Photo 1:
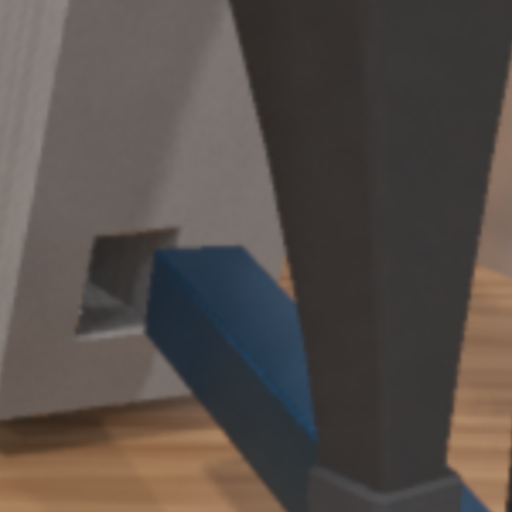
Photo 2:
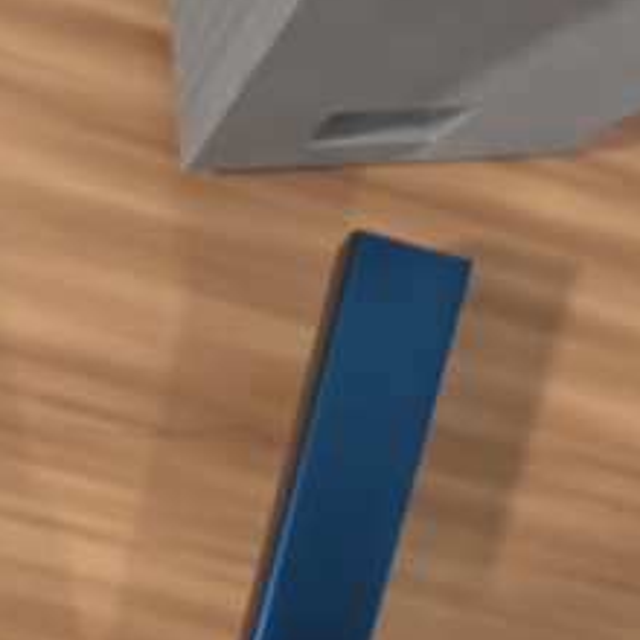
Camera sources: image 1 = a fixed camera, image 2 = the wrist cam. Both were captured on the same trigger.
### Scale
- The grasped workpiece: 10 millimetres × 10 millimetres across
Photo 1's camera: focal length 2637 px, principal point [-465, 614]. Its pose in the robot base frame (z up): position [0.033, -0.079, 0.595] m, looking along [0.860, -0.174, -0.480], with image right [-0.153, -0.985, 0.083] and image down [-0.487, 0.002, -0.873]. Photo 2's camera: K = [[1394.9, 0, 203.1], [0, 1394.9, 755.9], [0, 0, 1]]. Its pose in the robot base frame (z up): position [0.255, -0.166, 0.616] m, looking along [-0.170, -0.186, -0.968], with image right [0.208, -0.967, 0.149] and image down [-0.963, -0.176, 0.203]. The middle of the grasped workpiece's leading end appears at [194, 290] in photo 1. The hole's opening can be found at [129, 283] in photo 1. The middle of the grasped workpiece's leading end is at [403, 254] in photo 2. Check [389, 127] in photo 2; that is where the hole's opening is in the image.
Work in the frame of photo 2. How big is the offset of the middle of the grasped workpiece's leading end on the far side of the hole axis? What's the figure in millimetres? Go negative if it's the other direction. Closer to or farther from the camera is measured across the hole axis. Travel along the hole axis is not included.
-3.3

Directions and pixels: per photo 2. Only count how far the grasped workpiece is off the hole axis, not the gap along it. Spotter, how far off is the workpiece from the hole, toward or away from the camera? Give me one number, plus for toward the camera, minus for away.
+3.3 mm

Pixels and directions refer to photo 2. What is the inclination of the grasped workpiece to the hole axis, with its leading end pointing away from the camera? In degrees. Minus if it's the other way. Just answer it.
5

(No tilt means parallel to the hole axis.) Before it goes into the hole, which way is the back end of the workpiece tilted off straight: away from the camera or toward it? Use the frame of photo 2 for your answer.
The back end is tilted 5° toward the camera.

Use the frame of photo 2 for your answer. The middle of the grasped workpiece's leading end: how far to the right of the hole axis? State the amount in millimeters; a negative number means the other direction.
0.7

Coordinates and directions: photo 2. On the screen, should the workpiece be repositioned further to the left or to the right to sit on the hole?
It should be repositioned further to the left.

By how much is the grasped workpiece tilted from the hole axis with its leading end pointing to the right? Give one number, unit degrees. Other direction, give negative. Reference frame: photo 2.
18

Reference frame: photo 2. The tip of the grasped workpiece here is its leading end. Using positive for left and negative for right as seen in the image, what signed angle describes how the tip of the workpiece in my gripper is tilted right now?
-18°
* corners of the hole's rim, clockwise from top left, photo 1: [96, 238], [182, 230], [161, 327], [77, 337]
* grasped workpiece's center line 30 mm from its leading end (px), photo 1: [299, 412]
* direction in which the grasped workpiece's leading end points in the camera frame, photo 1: [-0.12, -0.50, 0.86]
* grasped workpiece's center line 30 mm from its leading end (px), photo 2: [311, 605]
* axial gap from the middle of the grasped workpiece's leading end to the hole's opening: 10.6 mm
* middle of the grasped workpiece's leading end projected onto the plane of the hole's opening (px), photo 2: [397, 118]
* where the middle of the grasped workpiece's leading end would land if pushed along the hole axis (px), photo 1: [133, 254]

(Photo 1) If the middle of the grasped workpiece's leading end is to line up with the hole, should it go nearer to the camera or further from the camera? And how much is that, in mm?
further, 1.9 mm

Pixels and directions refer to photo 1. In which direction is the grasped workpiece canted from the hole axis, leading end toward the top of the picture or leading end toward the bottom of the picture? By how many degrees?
up, 9 degrees

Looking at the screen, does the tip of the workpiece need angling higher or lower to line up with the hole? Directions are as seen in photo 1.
Lower
